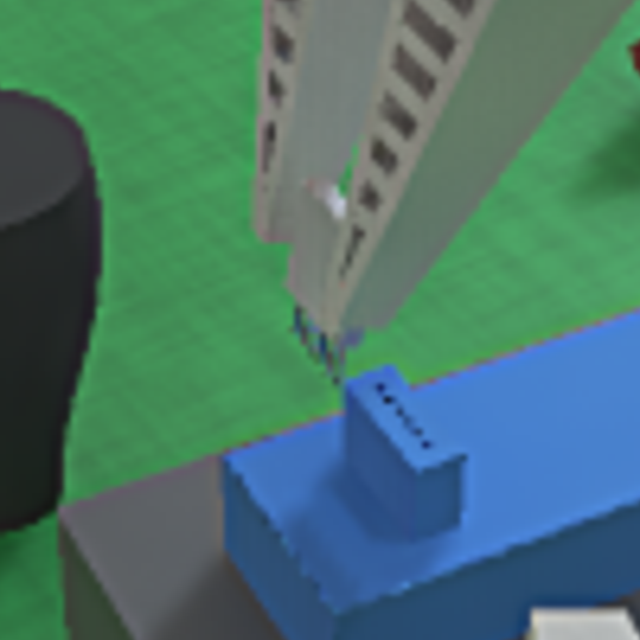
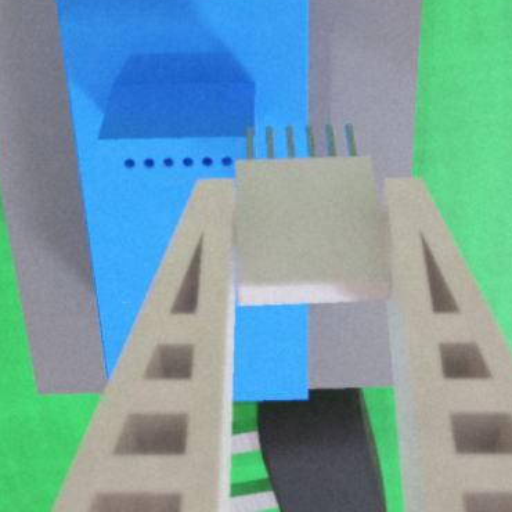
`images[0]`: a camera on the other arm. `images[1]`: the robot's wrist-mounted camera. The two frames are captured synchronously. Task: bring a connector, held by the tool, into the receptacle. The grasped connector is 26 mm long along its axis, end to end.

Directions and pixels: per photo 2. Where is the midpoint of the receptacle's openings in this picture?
[178, 162]
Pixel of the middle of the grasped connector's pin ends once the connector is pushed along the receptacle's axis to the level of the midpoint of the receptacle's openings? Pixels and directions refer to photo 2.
[298, 126]
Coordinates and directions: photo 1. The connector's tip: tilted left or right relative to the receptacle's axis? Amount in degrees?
7° left
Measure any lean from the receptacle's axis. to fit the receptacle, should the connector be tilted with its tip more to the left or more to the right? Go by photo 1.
right
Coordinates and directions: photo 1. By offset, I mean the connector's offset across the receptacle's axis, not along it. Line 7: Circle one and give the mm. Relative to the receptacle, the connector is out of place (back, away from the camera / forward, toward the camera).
Back, away from the camera, 11 mm
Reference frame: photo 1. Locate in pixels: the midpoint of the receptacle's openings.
[403, 416]
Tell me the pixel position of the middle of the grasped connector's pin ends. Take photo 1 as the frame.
[315, 357]
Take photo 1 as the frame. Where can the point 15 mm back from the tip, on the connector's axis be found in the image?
[329, 270]
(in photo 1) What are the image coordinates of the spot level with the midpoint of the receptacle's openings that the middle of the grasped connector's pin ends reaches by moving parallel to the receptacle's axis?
[315, 359]
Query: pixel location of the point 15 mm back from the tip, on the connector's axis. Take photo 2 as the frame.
[307, 217]
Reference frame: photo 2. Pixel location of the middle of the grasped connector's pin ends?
[299, 127]
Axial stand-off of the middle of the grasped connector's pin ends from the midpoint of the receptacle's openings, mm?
0 mm
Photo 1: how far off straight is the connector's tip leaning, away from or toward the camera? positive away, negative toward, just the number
-5°
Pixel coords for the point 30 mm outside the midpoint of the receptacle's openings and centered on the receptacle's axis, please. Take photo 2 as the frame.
[154, 338]
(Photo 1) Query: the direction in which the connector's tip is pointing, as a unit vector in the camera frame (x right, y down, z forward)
[-0.09, 0.85, 0.53]
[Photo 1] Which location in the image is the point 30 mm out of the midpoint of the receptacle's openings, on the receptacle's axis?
[410, 244]
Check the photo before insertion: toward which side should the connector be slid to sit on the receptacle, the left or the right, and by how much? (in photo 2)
The left, 15 mm
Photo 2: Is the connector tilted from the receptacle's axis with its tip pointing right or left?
left
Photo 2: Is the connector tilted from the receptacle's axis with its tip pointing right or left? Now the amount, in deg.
2° left
